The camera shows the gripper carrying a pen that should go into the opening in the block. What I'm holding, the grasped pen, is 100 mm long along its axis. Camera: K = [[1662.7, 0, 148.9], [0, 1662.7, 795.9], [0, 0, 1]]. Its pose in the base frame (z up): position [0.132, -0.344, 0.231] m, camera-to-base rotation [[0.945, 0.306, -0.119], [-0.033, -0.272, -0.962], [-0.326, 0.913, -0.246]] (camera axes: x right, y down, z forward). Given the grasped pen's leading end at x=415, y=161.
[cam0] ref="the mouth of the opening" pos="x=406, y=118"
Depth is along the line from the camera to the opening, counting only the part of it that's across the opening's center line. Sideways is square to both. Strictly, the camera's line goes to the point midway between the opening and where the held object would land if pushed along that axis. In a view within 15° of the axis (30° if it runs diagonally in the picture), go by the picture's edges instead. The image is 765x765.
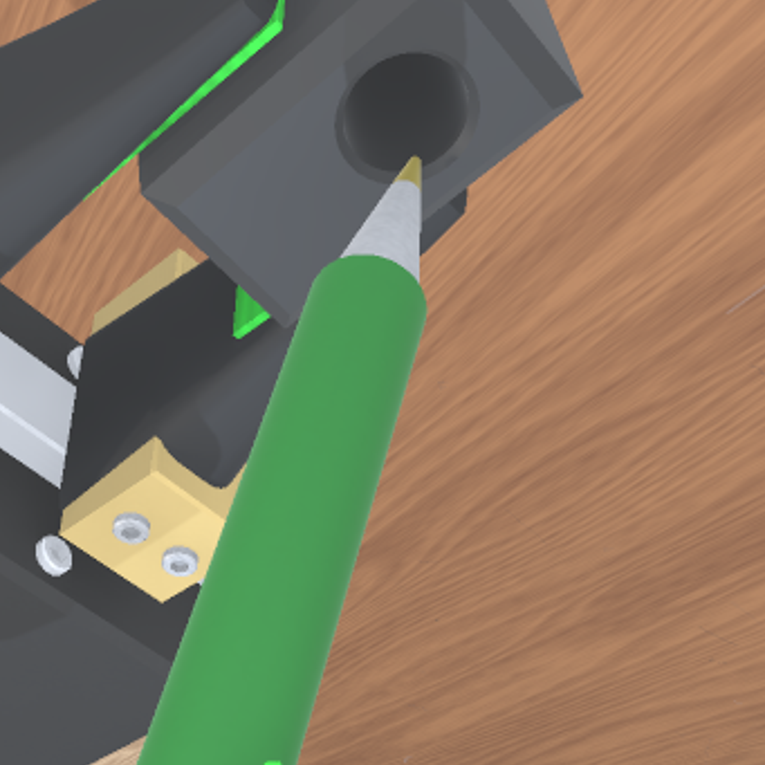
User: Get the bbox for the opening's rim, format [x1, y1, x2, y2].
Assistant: [343, 57, 470, 176]
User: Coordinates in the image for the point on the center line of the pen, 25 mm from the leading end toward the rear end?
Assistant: x=363, y=317
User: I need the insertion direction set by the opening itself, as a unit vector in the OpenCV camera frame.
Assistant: [-0.04, -0.78, 0.63]
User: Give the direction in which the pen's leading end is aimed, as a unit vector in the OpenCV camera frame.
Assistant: [0.27, -0.76, 0.59]
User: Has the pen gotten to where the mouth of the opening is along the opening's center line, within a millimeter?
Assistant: yes
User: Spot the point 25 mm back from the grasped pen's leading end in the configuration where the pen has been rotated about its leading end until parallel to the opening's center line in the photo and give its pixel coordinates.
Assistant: x=456, y=319
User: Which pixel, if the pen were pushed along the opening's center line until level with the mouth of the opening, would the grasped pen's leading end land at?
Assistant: x=414, y=159
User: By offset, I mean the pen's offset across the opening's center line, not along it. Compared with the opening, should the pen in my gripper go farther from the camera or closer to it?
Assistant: It should go closer to the camera.
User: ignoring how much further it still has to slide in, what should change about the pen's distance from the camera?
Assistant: make it closer
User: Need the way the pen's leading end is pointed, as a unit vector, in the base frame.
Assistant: [-0.05, -0.37, -0.93]
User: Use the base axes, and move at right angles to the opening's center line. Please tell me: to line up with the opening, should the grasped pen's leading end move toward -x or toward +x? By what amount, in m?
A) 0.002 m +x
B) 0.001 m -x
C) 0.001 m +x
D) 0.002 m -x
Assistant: D
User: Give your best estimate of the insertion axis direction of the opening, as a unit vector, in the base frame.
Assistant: [-0.35, -0.39, -0.85]
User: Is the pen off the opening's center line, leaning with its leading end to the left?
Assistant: no
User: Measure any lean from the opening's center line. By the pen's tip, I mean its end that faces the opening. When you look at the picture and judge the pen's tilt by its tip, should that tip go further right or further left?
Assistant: The tip should go further left.
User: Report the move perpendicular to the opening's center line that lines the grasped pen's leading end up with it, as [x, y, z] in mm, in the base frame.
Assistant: [-1.6, 3.8, -1.1]
